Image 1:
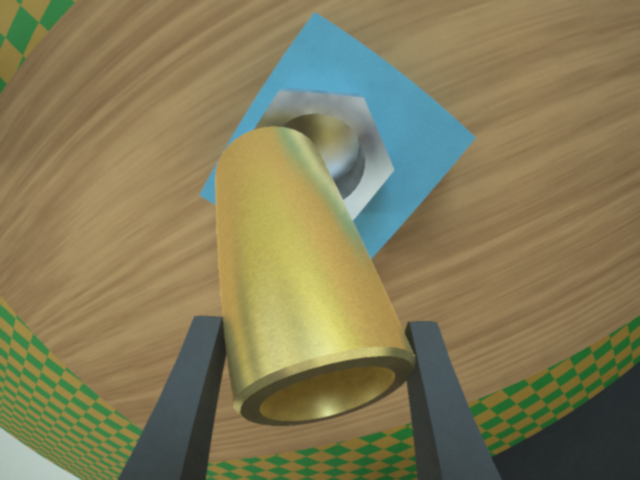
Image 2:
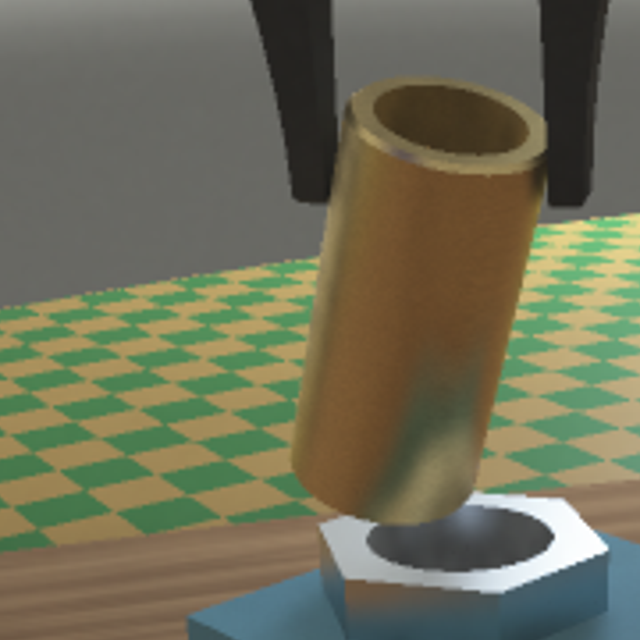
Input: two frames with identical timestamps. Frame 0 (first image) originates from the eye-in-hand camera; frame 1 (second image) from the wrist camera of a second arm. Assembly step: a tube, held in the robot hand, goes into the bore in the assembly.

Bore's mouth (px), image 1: [315, 162]
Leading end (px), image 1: [269, 175]
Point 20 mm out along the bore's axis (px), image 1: [314, 181]
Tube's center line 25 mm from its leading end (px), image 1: [282, 227]
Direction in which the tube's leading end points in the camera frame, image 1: [-0.25, -0.69, 0.68]
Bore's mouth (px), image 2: [460, 536]
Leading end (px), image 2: [383, 465]
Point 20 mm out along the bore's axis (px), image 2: [458, 436]
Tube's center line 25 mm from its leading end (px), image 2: [404, 356]
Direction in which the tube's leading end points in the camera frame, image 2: [-0.20, 0.74, 0.65]
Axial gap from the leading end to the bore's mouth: 13.7 mm
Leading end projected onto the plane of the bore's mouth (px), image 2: [385, 533]
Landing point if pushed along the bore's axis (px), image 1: [275, 163]

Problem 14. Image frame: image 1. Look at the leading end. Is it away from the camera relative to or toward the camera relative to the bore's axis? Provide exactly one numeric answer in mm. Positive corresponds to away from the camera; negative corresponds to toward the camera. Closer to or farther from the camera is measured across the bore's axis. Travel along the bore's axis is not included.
+3.8

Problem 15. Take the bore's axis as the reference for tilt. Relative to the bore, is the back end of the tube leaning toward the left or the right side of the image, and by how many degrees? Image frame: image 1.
Toward the right side, 18.0 degrees

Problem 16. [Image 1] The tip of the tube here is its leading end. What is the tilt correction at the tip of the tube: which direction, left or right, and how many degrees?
Right, 18.0°

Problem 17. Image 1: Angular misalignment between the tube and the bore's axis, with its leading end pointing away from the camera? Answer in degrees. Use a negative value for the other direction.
-11.6

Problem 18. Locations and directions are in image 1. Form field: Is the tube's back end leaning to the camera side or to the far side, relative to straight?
The back end leans 11.6° to the far side.
